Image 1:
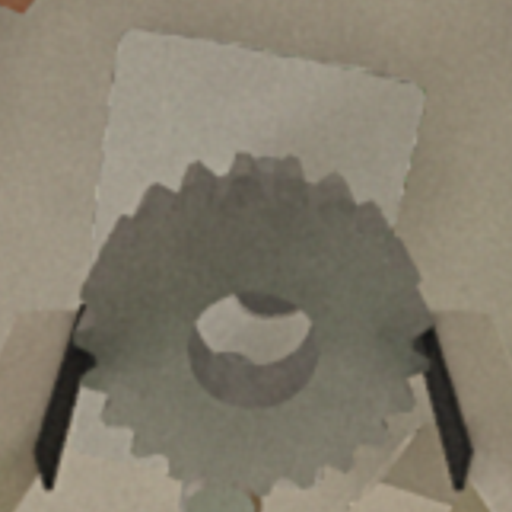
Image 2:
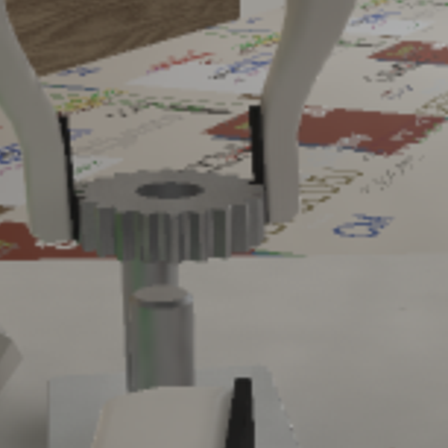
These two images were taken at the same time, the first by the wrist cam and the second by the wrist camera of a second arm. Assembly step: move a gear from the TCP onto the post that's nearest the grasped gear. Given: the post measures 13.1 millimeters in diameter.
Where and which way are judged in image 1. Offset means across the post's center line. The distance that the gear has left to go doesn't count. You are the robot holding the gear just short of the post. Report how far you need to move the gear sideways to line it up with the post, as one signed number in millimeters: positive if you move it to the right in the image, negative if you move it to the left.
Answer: +2.4 mm
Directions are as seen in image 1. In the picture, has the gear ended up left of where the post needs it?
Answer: Yes
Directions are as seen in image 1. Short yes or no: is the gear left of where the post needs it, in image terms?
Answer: Yes
